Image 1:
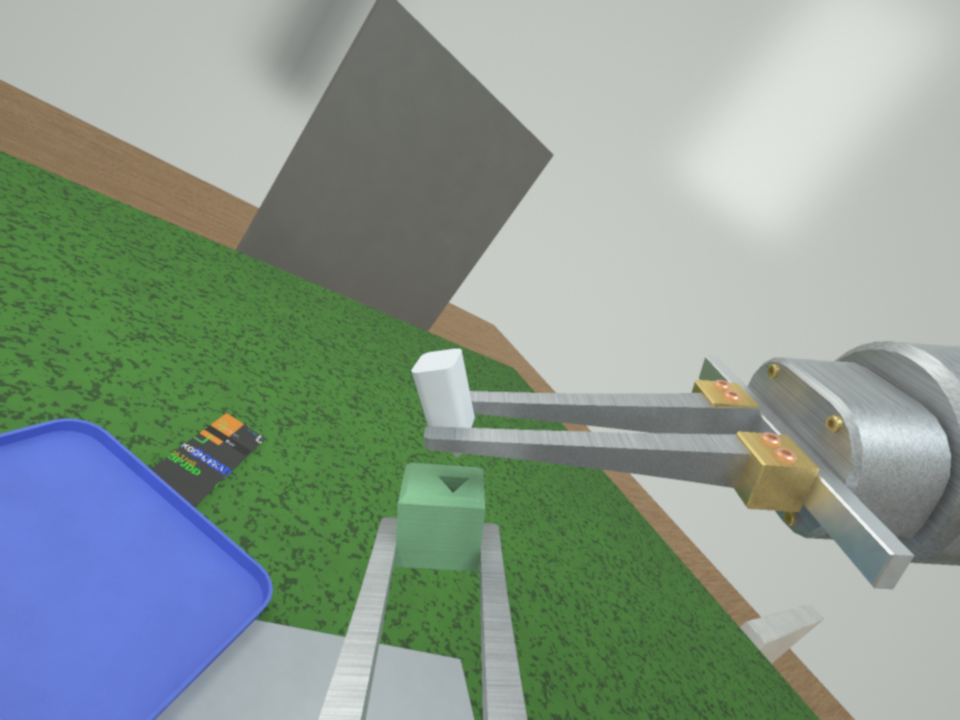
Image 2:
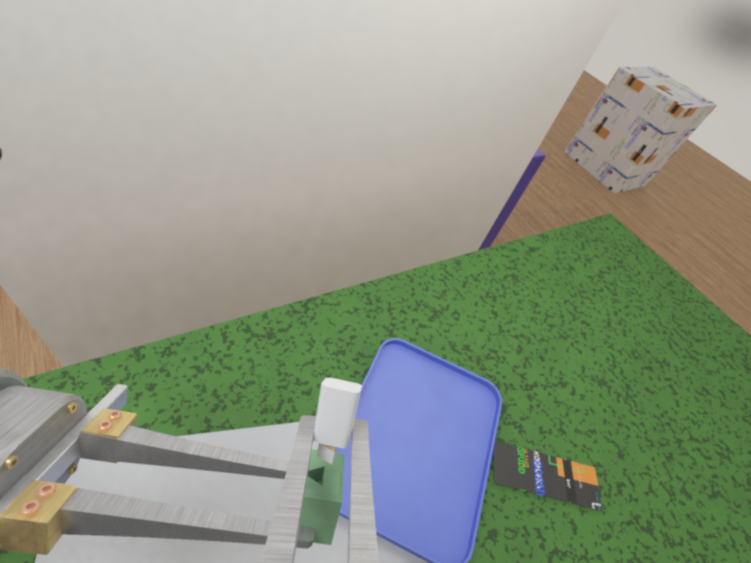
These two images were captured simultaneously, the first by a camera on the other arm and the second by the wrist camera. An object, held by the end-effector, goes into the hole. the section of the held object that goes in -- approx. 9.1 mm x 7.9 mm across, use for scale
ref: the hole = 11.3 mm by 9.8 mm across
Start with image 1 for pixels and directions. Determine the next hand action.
Tilt the object's rear end 17° right, pivoting on its tip. Turn it 10° counterclockwise, as seen from its rear end. Shift the object 1.0 mm left and 3.3 mm to the near side. Then guide it straight in.
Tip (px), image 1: (459, 449)
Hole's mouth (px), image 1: (453, 482)
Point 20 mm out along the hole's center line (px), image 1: (458, 429)
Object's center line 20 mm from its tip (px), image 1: (446, 396)
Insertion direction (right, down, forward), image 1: [-0.09, 0.94, 0.33]
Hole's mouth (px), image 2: (316, 474)
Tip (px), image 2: (328, 458)
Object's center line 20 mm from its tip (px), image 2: (336, 414)
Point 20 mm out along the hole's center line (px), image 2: (324, 438)
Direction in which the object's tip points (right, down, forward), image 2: [-0.19, 0.98, 0.03]
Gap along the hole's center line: 10.6 mm
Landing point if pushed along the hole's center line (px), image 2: (323, 477)
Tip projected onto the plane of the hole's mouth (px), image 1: (456, 476)
